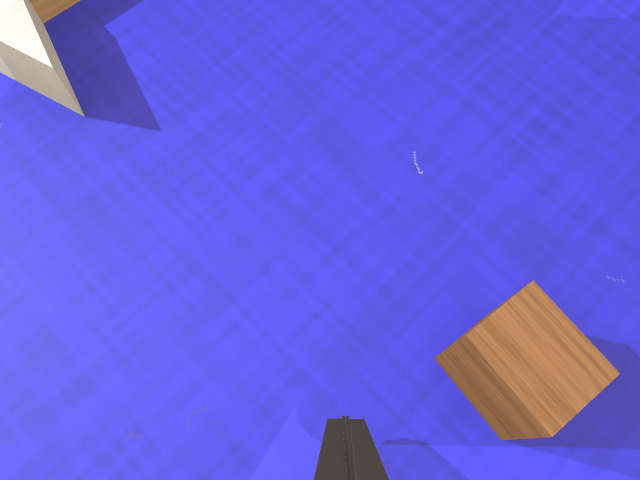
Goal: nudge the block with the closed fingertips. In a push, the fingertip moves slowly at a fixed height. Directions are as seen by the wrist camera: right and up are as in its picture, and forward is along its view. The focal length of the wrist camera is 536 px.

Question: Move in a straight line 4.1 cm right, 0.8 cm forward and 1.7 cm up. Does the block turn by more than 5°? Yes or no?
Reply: Yes

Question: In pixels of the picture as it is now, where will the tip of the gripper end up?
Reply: (496, 361)

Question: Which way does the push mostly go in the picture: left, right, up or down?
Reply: right

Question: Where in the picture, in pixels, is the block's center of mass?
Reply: (516, 365)

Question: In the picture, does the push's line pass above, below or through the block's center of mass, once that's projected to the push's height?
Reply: Above it

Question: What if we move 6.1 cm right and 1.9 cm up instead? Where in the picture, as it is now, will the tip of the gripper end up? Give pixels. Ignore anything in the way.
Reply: (587, 361)
